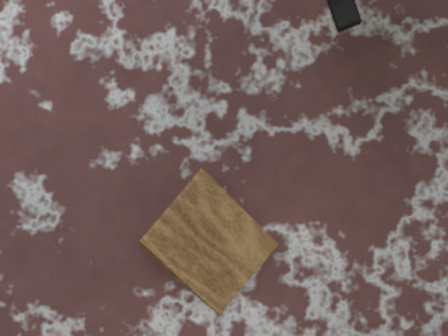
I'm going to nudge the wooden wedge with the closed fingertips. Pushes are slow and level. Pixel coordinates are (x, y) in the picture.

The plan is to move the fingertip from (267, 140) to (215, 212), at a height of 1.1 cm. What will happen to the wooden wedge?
It slides along with almost no turn.

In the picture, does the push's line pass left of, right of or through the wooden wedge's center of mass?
Through it

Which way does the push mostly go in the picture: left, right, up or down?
down
